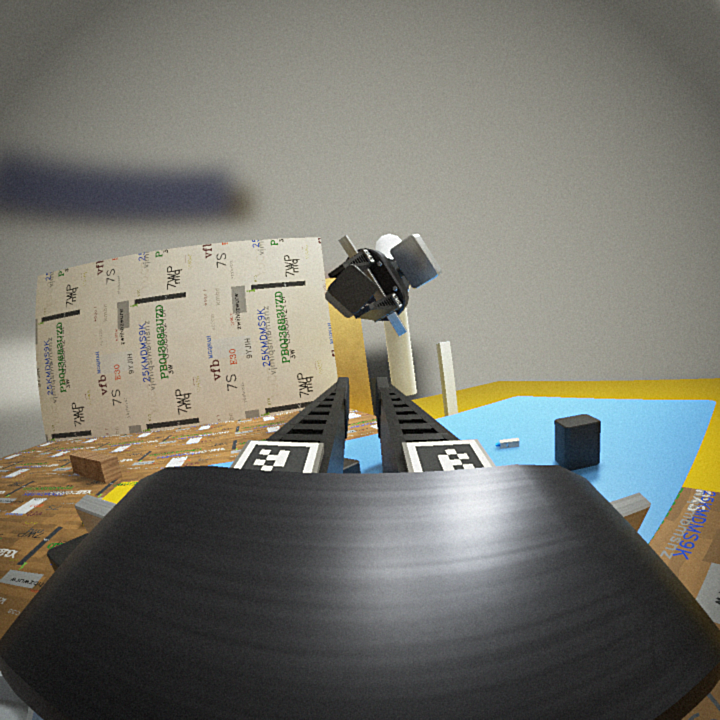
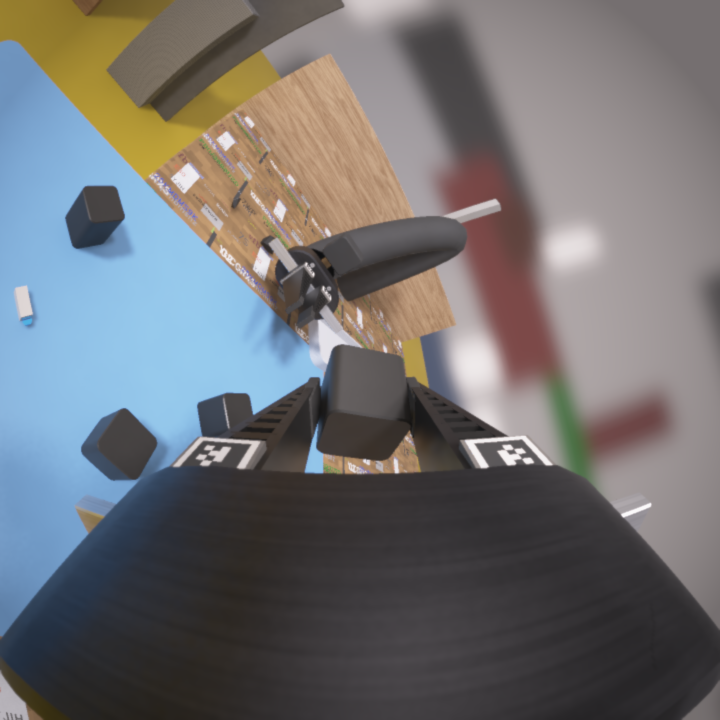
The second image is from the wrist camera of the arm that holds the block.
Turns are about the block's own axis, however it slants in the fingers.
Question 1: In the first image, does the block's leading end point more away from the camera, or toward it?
toward
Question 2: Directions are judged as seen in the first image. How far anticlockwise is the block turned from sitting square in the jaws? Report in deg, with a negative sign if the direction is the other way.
15.7
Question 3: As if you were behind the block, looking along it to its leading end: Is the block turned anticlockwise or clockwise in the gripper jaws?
clockwise
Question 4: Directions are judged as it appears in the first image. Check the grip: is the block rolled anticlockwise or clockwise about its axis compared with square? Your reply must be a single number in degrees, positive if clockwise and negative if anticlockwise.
-15.7
